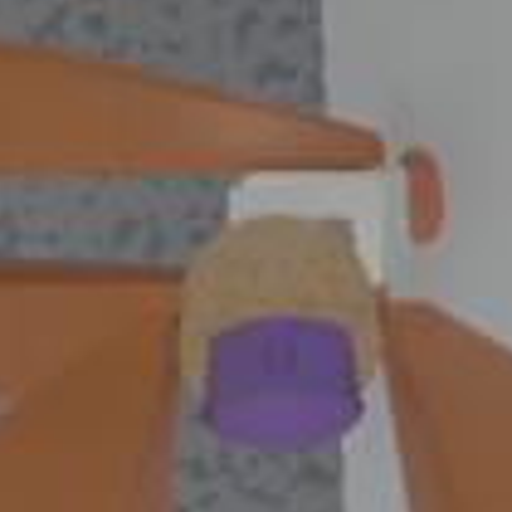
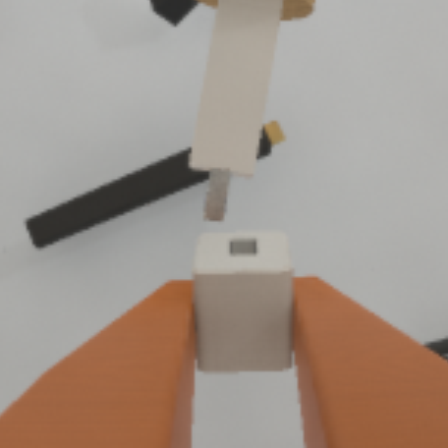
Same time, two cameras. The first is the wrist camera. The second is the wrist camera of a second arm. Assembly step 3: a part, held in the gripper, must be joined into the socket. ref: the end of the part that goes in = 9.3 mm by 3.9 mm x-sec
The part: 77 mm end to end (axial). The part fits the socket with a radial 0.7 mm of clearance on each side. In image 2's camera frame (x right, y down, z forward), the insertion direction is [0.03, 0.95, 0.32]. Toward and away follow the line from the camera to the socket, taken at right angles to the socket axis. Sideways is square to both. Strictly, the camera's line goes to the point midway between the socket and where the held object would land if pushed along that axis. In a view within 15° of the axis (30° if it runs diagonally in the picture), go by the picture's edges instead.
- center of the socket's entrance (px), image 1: (322, 232)
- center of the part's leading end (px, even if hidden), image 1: (271, 203)
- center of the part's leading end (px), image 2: (212, 220)
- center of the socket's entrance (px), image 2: (243, 246)
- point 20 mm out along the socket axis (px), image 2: (240, 145)
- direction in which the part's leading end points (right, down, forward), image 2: [-0.17, 0.99, 0.03]
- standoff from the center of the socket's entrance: 7 mm
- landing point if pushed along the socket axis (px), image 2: (214, 257)
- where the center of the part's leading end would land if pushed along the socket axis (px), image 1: (284, 198)
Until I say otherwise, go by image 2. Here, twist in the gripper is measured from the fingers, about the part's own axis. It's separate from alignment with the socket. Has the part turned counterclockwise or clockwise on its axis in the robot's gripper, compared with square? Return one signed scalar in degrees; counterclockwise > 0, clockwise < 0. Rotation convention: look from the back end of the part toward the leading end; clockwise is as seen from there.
0
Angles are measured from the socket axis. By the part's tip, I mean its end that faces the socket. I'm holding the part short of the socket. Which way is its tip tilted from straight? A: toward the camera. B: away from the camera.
A
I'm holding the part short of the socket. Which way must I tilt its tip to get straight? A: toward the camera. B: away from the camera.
B
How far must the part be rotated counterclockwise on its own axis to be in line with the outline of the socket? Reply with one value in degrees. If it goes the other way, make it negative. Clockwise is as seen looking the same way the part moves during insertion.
0
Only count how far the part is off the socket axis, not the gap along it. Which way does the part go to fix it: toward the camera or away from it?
Away from the camera, 6 mm.
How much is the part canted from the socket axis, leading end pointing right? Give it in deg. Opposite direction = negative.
-12
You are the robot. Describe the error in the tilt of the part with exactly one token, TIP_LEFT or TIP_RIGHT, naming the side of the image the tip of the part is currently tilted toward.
TIP_LEFT
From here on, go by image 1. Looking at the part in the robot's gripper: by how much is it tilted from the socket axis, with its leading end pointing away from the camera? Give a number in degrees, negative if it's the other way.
11
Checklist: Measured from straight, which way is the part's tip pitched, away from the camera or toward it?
The tip is pitched 11° away from the camera.
